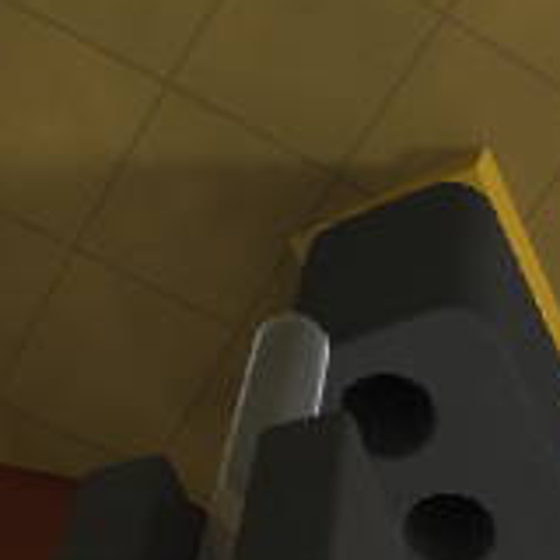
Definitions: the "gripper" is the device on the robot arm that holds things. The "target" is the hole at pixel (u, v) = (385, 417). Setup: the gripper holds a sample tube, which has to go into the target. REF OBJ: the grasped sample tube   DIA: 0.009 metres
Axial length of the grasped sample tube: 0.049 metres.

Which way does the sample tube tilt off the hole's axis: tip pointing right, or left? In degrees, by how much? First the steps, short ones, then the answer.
Tip at (292, 343)
10 mm back along its center line: (282, 387)
If it were straight, that would be at (282, 387)
The difference has a component of 0.0 px right
At about 8.83 px/mm, that's 0.0 / 8.83 = 0.0 mm
Its tail end leans asin(0.0 / 10) = 0° that way
So: 0 deg
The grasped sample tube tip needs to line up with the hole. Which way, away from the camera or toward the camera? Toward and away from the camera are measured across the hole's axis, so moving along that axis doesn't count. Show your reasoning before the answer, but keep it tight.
Tip at (292, 343), hole at (385, 417)
Gap along the axis ≈ 5.2 mm
Pushed straight in, it lands at (297, 321)
Its miss has a component of 82.2 px toward the camera
Scale that way ≈ 6.84 px/mm
Offset = 82.2 / 6.84 = 12.0 mm
So: Away
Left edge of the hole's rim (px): (335, 410)
